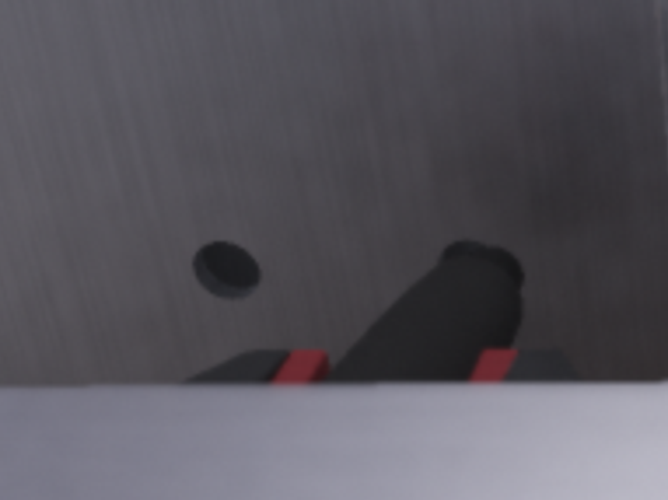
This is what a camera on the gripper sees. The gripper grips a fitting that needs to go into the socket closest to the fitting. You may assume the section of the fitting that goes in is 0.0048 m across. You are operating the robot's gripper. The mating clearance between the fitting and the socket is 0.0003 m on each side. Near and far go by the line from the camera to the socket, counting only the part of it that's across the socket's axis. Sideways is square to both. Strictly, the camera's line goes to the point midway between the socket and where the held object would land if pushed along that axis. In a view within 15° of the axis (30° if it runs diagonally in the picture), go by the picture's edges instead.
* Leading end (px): (495,272)
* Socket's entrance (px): (471,269)
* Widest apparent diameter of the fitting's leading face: 62 px
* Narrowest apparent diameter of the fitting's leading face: 51 px
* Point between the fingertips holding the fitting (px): (411,372)
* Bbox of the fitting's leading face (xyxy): [465, 244, 525, 298]
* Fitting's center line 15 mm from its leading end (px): (426,366)
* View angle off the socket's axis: 31°
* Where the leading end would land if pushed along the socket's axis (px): (512,237)
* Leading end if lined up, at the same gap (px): (452,305)
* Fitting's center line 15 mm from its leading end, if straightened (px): (447,369)

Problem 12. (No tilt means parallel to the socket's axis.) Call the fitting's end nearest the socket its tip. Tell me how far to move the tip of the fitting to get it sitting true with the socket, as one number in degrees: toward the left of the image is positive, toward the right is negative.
5°

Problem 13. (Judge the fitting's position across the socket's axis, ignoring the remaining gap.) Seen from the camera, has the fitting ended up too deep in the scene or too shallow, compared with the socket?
Too shallow
